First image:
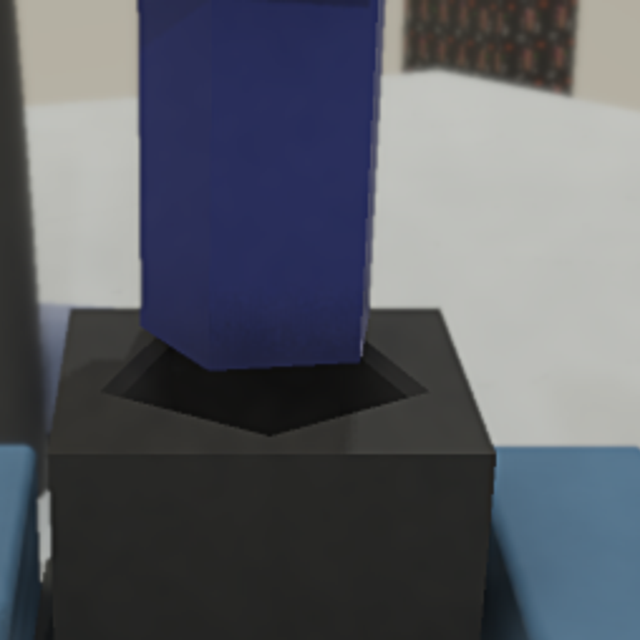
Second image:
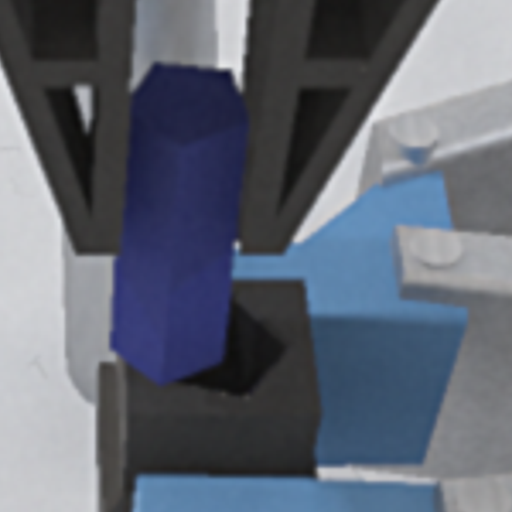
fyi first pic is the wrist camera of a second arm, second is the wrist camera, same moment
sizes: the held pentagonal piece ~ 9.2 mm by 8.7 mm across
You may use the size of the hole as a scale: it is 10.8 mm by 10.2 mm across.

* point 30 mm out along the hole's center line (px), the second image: [254, 44]
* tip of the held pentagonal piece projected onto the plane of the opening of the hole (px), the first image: [263, 335]
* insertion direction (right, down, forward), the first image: [0.00, 0.86, 0.51]
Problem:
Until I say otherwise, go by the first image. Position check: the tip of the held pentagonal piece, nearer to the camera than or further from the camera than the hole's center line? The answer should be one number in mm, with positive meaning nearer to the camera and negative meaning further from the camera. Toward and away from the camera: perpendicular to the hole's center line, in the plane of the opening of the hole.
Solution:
-4.2
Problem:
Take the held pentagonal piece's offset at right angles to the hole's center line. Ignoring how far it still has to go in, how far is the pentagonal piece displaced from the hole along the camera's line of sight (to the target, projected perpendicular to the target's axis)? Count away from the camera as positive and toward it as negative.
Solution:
+4.2 mm
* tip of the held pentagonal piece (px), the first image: [263, 332]
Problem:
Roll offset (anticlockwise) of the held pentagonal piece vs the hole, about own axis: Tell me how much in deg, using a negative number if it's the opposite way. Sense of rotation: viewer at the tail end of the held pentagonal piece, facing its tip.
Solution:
-27
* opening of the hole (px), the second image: [218, 344]
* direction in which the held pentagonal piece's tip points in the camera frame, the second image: [-0.01, 0.58, 0.81]
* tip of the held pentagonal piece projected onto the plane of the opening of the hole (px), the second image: [167, 342]
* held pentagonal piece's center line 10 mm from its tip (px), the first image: [269, 62]
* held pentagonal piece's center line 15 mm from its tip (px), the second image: [178, 204]
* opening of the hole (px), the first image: [262, 373]
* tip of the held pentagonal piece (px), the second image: [167, 341]
